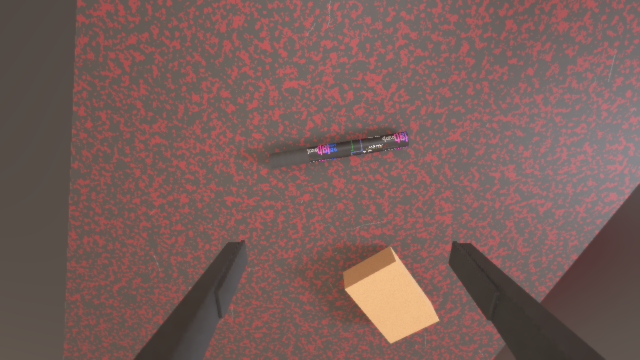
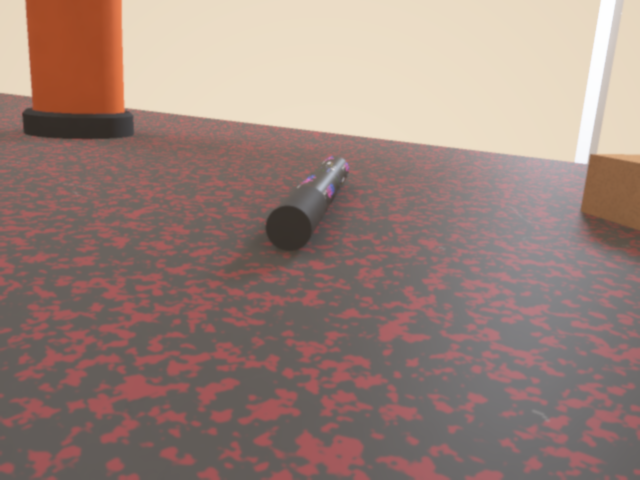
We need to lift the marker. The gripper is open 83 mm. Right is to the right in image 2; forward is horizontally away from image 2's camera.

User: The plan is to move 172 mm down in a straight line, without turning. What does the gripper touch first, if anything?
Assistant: The marker
